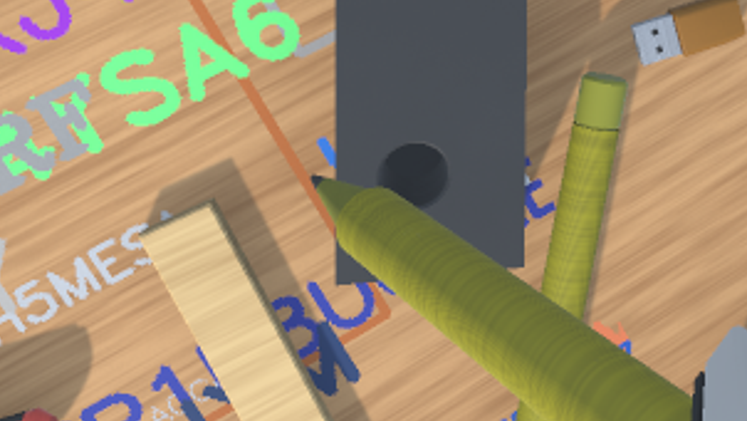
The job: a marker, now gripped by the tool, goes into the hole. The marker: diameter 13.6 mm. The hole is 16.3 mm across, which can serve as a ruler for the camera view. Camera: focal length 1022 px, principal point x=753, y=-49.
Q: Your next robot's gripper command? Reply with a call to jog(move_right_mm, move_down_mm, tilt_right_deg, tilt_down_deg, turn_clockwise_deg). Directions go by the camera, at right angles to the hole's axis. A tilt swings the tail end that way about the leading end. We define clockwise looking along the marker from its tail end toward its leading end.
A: jog(20.6, 10.2, -25, -4, 0)
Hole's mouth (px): x=414, y=175
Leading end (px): x=313, y=177
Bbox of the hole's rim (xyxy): [380, 143, 448, 207]
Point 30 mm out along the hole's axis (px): x=415, y=213
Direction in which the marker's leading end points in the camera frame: [-0.69, -0.13, 0.72]
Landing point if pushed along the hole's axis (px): x=323, y=142
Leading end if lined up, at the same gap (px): x=415, y=214
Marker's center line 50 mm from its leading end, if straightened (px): x=288, y=260
